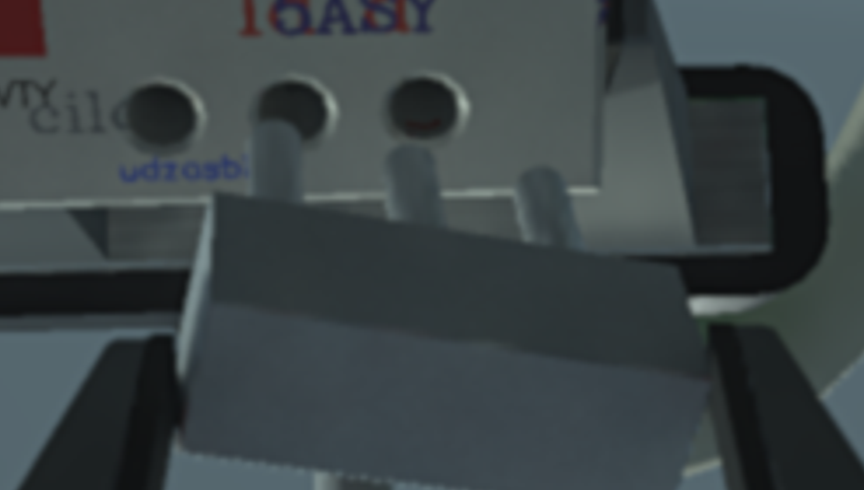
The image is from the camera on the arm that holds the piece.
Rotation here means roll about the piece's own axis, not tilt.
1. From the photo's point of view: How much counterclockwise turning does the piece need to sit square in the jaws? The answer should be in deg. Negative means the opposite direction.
14.4
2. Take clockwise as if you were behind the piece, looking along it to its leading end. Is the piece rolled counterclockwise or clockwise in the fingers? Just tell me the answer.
Clockwise
